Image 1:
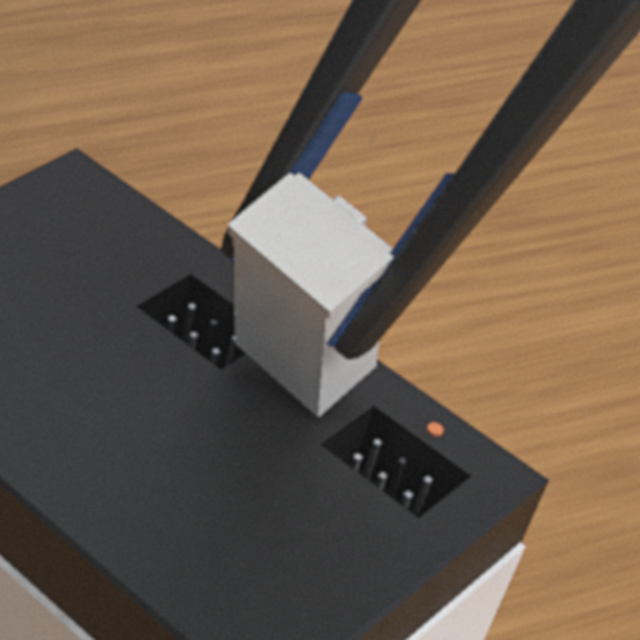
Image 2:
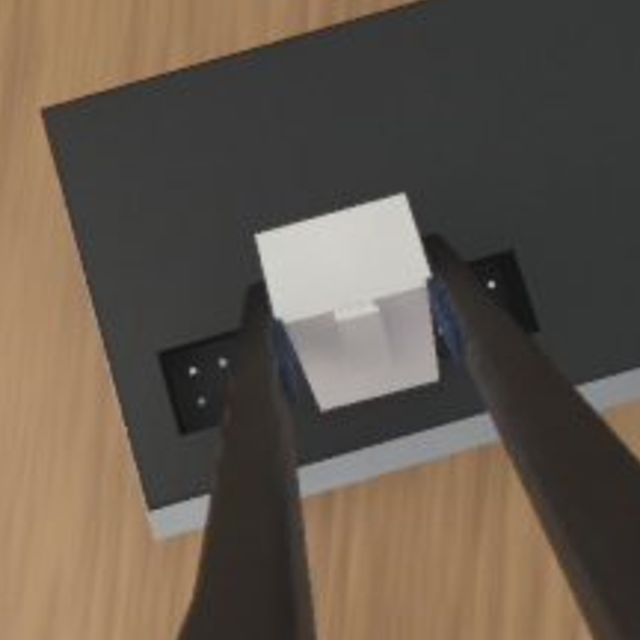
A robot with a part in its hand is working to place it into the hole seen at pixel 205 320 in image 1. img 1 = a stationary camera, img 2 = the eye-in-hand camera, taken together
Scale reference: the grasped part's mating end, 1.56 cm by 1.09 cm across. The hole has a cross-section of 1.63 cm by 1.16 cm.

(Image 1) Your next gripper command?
Swing the part's back end 6 deg right and 20 deg away from the camera, pivoting on its leading end. Roll it 3 deg counterclockwise, as seen from its back end. Move the part 14.3 mm left and 5.4 mm away from the camera. Then slide it straight in.
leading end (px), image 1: (304, 355)
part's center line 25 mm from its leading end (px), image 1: (310, 259)
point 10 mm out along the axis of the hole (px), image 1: (217, 266)
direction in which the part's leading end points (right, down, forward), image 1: [0.11, 0.49, 0.86]
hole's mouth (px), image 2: (468, 306)
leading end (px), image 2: (369, 358)
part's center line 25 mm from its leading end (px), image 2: (347, 277)
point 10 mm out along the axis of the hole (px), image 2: (482, 299)
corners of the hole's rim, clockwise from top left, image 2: (397, 282), (513, 248), (540, 331), (423, 365)
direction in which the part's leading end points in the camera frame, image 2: [0.21, 0.45, 0.87]
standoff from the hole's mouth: 2.9 mm
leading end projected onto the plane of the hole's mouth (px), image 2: (367, 359)
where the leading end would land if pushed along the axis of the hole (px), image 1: (300, 370)
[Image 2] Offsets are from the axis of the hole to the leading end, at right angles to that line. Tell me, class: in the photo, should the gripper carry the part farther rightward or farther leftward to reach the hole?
It should carry it farther rightward.
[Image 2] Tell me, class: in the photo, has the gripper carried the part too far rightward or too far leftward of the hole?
It has carried it too far leftward.
